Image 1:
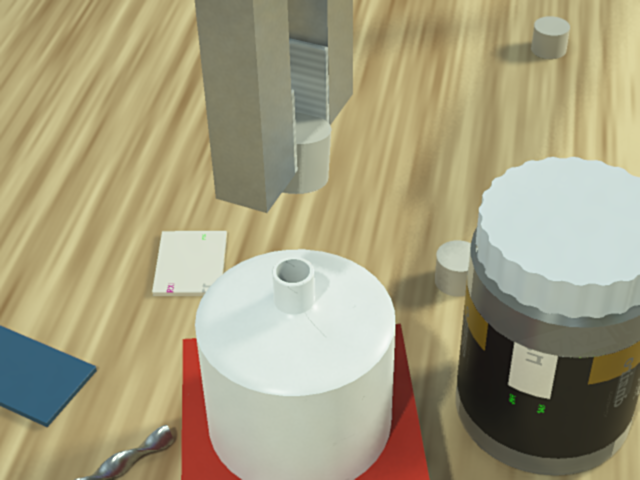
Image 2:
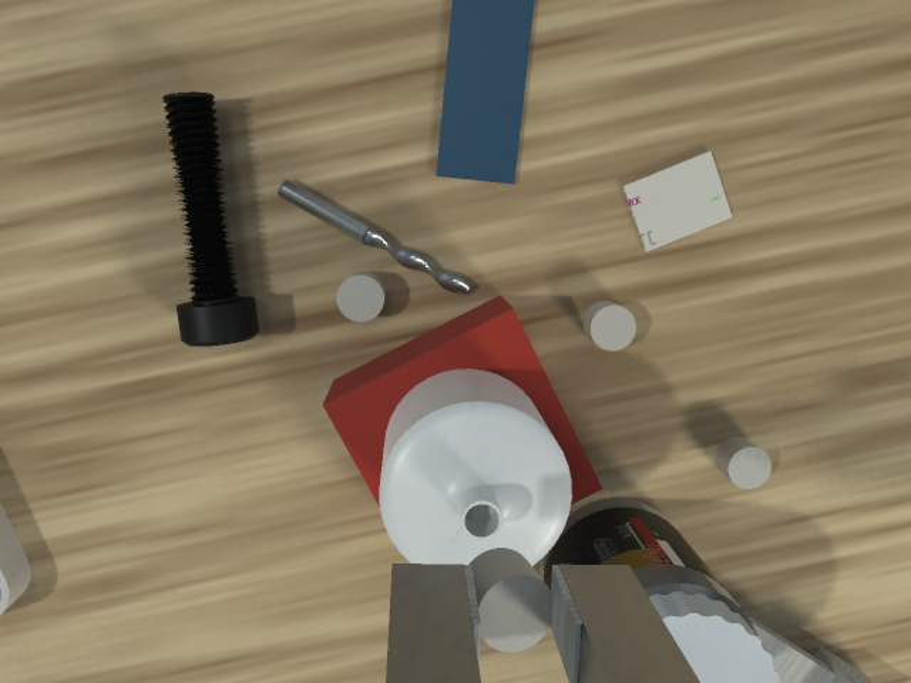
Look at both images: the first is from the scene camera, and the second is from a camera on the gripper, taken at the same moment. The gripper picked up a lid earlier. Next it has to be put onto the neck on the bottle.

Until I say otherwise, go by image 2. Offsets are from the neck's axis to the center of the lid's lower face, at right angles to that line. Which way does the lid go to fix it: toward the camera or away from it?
Toward the camera, 1.1 mm.
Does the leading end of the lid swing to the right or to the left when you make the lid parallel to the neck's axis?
Right
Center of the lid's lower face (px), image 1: (293, 177)
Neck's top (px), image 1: (293, 270)
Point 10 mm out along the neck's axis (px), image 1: (291, 240)
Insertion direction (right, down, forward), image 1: [0.02, 0.74, 0.68]
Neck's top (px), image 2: (481, 520)
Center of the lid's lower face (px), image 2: (496, 583)
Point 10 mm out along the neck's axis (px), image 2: (485, 538)
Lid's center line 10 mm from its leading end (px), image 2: (512, 607)
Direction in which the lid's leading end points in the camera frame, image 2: [-0.25, -0.16, 0.95]
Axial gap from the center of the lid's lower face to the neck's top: 29.5 mm
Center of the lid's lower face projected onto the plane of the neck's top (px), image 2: (483, 524)
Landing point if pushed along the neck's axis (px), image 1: (297, 271)
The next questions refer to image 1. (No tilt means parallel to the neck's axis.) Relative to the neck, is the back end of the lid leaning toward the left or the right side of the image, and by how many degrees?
Toward the right side, 4 degrees
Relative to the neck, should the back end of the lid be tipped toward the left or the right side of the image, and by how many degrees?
Toward the left side, 4 degrees
